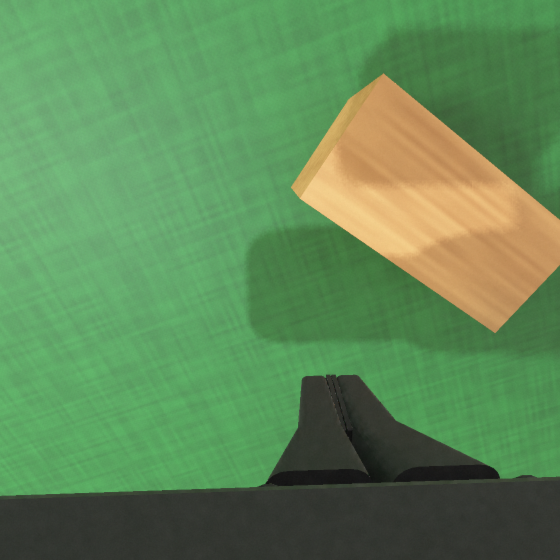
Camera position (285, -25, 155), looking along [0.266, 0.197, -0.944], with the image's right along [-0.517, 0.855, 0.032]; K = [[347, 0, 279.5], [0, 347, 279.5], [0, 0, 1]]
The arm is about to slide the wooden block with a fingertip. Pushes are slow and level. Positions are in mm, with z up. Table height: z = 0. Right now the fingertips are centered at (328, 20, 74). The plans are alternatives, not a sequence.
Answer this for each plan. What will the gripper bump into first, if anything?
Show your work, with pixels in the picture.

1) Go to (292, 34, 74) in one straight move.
Path of the gripper's tip: (330, 388) to (451, 307)
Height above the table: 74 mm to 74 mm
Nothing is in the way.
Answer: Nothing

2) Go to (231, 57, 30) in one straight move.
Path of the gripper's tip: (330, 388) to (552, 146)
Height above the table: 74 mm to 30 mm
After 76 mm, a finger hits the wooden block at (495, 201).
Answer: The wooden block

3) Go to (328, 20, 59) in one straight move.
Path of the gripper's tip: (330, 388) to (322, 358)
Height above the table: 74 mm to 59 mm
Nothing is in the way.
Answer: Nothing
